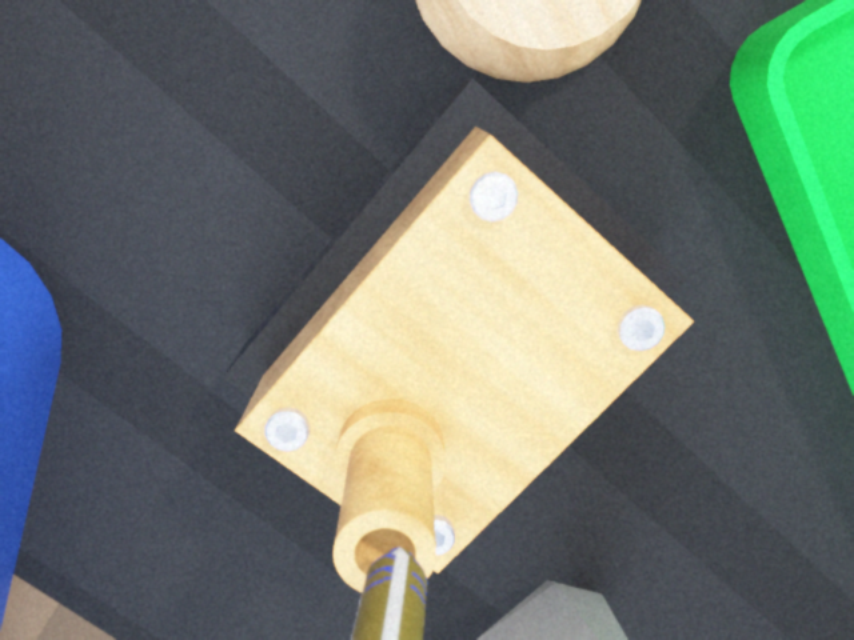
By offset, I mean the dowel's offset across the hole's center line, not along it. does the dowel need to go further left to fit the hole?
yes
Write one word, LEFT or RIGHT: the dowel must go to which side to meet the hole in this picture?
LEFT
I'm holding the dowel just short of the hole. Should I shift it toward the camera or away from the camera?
I should shift it away from the camera.
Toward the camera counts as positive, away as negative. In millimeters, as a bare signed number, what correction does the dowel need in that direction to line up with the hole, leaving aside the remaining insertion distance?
-1
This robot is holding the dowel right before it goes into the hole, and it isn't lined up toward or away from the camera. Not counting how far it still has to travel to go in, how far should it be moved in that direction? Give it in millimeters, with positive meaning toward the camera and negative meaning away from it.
-1 mm
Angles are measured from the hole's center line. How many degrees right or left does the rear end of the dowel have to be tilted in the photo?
4° right.
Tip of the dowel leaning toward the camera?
No
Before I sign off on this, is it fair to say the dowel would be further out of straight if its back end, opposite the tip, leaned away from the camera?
No
